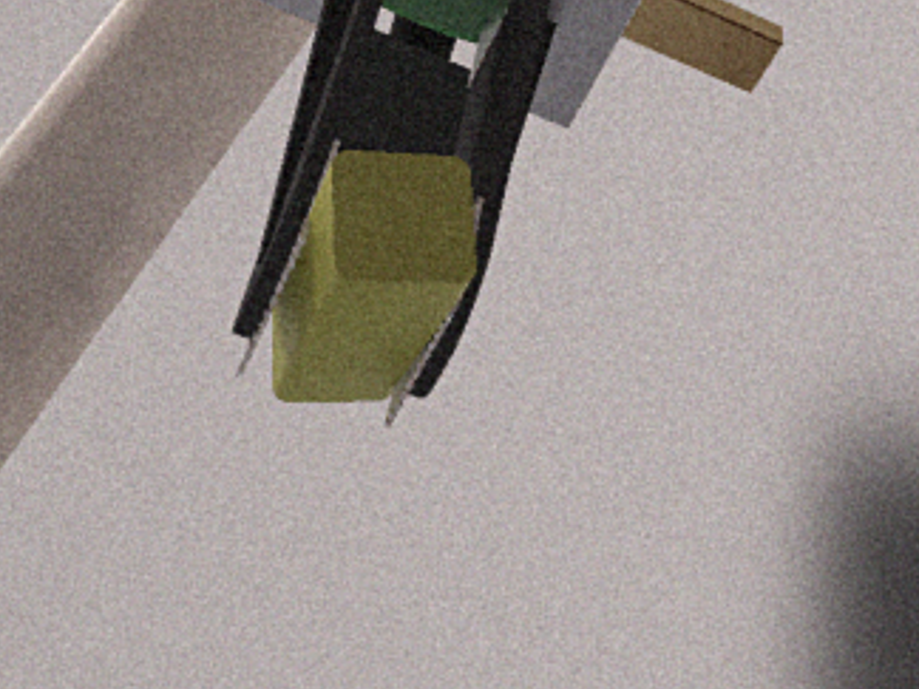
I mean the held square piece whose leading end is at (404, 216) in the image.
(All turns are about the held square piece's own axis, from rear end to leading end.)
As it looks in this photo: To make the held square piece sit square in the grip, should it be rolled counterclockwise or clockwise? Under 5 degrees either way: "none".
clockwise
